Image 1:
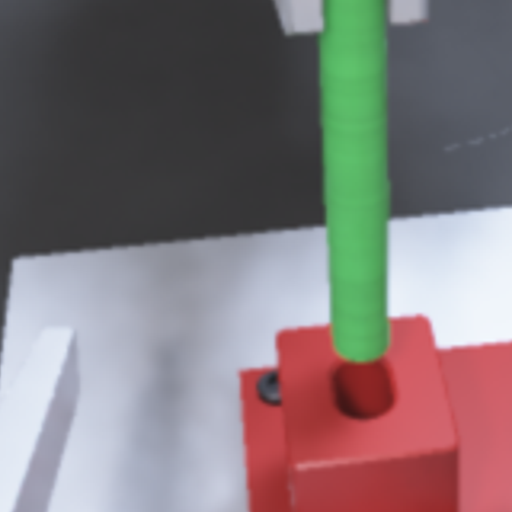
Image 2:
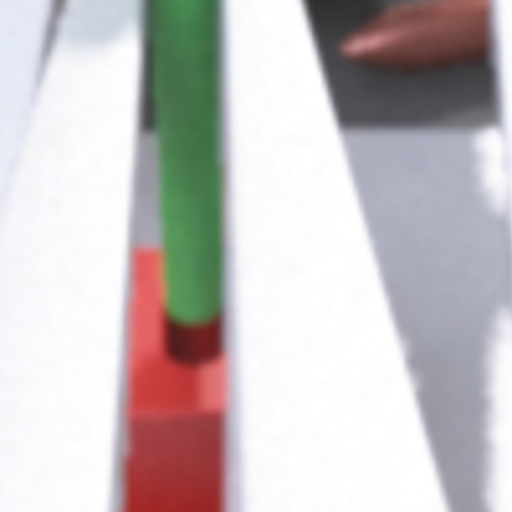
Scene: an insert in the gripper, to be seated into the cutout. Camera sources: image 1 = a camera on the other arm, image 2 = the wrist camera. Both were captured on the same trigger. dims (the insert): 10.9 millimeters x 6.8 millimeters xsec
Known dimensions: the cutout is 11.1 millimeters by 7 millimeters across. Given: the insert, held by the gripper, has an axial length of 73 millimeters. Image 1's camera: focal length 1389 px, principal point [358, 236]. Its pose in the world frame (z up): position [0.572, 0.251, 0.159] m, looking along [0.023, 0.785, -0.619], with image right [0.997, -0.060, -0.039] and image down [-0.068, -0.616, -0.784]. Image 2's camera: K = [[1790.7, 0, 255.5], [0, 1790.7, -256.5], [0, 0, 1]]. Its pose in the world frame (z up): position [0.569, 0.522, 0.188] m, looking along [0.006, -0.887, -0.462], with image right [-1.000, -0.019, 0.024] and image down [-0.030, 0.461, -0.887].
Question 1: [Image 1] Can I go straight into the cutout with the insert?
Not yet. Tilt the insert's top 5° closer to the camera, pivoting on its bottom. Move the insert 1.1 mm closer to the camera. Then slide it straight in.
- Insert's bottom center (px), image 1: [359, 337]
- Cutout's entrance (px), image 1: [362, 384]
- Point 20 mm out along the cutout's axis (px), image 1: [356, 259]
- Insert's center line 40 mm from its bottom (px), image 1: [352, 36]
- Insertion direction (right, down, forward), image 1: [0.04, 0.78, 0.62]
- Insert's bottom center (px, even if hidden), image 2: [195, 286]
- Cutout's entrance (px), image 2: [194, 325]
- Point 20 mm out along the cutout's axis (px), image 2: [196, 186]
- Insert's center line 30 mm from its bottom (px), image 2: [189, 81]
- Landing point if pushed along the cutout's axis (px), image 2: [194, 332]
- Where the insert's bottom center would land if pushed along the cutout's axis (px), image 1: [362, 378]
